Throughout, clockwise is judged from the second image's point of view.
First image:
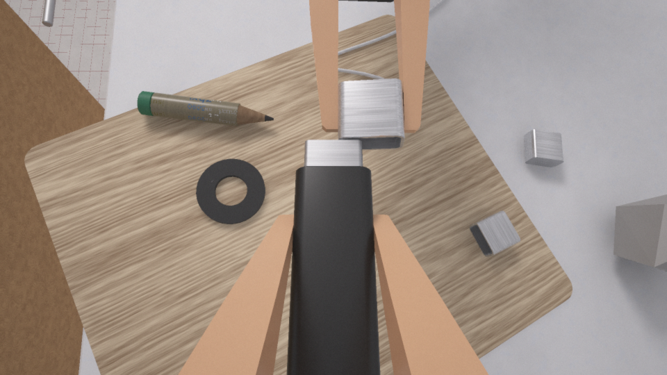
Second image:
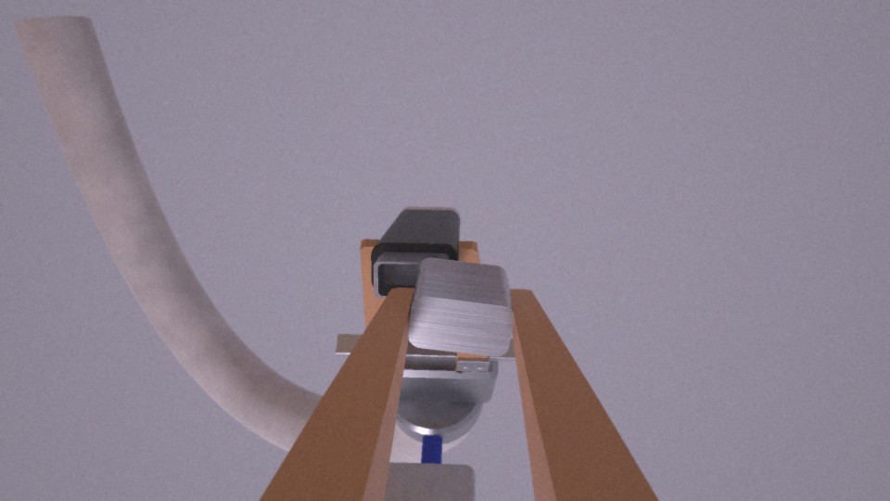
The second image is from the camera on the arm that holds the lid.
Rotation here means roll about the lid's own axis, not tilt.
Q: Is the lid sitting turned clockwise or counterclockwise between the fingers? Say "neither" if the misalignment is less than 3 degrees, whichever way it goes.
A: clockwise
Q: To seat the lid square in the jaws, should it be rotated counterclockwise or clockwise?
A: counterclockwise
